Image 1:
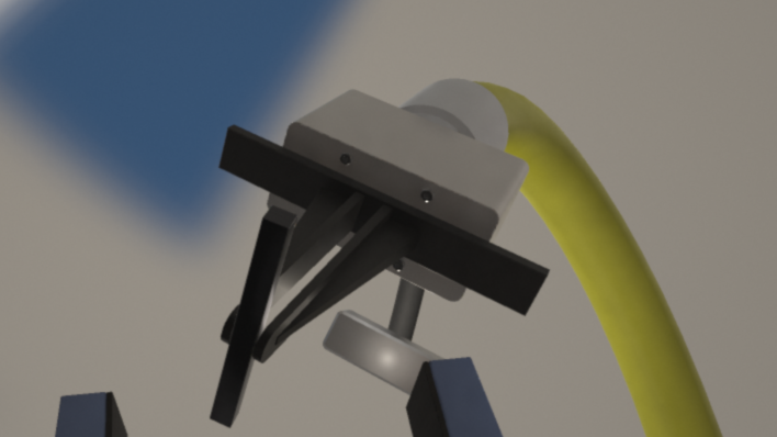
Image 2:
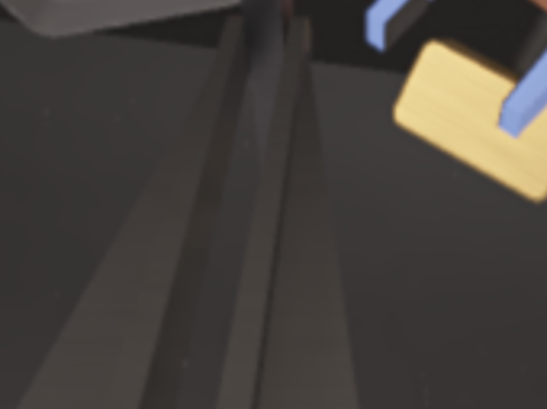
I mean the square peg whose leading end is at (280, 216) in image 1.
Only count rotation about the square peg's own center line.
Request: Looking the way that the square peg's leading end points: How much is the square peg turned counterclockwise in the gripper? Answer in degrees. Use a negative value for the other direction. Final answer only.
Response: -9

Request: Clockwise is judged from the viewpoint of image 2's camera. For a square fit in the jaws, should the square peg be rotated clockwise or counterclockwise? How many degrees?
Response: counterclockwise, 9°

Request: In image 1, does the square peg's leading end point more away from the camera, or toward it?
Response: toward

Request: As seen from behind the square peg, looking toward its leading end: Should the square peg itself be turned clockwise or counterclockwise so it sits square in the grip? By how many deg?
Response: counterclockwise, 9°
